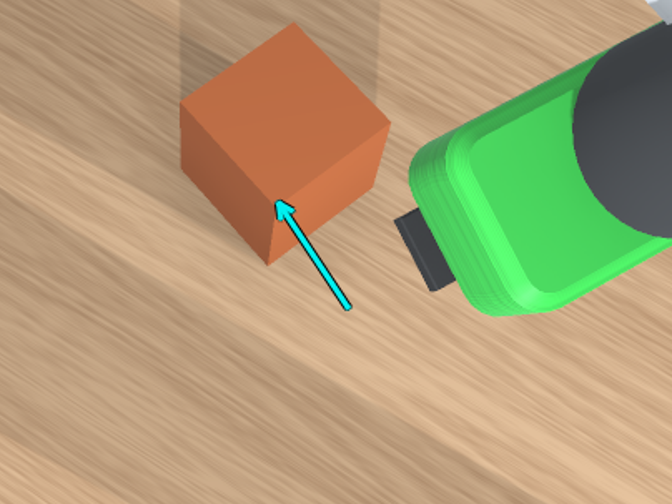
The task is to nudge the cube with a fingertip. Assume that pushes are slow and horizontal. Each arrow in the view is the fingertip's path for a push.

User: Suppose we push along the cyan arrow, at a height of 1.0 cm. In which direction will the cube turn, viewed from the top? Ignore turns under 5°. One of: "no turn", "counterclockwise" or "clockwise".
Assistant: clockwise
